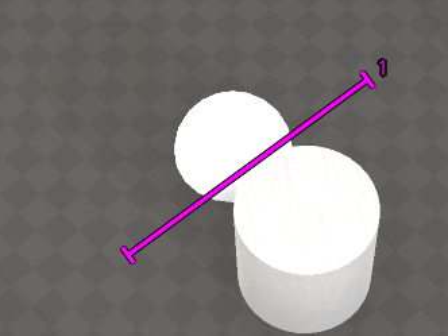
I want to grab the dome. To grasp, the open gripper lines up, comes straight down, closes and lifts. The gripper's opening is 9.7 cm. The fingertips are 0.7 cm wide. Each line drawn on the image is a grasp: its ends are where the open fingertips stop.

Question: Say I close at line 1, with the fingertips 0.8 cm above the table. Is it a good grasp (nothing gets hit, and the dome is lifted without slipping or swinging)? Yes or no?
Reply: No
